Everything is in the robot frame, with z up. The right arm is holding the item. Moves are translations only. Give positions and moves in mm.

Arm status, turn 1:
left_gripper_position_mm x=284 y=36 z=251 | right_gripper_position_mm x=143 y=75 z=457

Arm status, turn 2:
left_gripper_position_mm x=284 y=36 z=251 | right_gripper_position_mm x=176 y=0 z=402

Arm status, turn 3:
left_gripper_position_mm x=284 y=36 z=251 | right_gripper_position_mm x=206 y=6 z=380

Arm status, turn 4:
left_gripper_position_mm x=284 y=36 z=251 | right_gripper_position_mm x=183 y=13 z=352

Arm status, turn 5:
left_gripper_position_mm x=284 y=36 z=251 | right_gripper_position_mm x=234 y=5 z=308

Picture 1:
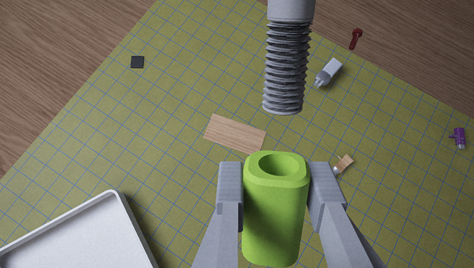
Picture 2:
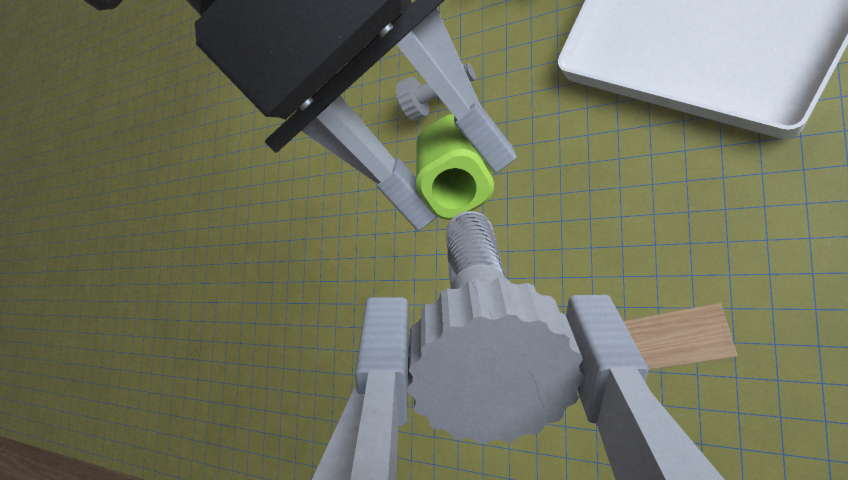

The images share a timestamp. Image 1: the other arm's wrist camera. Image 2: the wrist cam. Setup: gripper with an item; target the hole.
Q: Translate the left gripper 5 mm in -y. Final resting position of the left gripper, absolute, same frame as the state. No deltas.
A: x=284 y=31 z=251
